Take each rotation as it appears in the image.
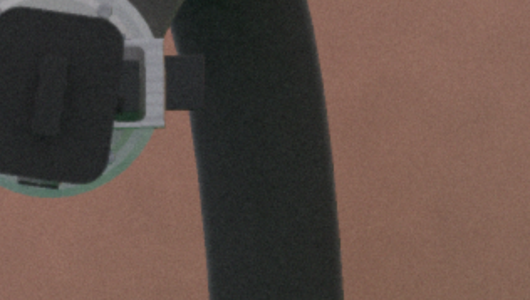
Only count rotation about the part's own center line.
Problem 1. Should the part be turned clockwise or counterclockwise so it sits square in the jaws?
Counterclockwise
